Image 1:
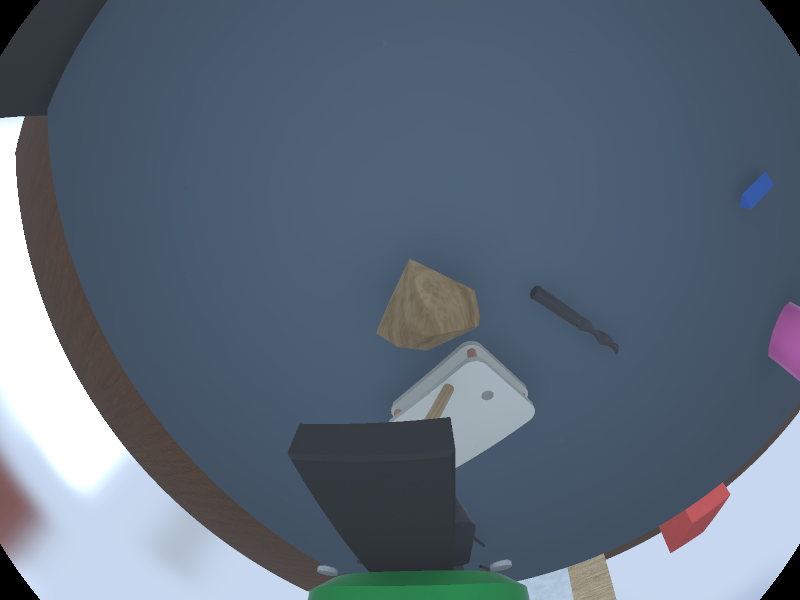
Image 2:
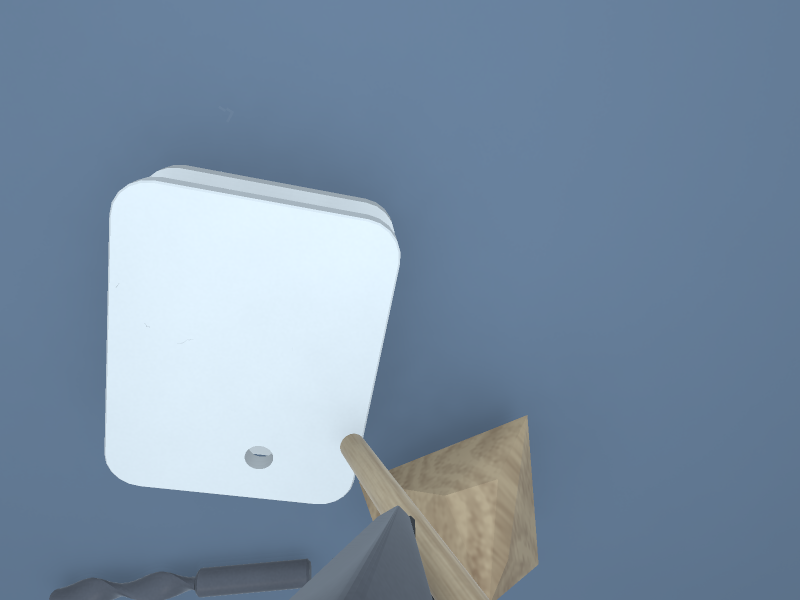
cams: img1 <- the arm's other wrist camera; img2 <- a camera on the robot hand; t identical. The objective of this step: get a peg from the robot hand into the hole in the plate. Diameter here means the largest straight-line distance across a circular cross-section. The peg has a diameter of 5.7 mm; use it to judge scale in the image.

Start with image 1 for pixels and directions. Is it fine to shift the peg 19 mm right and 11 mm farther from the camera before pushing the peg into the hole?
No. Swing the peg's back end 20° right, pivoting on its tip. Then make that move, and push it straight in.
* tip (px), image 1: (448, 388)
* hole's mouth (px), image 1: (487, 395)
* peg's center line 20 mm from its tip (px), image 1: (433, 415)
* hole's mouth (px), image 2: (258, 457)
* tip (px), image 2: (352, 446)
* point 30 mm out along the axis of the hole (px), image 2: (233, 563)
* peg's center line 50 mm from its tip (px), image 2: (445, 578)
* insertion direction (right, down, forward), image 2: [-0.08, -0.36, 0.93]
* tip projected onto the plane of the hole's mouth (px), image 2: (352, 436)
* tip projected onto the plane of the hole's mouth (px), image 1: (448, 384)

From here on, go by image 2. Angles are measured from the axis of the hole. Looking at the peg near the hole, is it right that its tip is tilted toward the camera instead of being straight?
No

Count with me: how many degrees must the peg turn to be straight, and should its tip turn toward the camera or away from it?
16 degrees, toward the camera.

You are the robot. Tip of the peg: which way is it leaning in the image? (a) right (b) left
b

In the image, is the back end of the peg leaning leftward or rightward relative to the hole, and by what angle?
Rightward, 13°
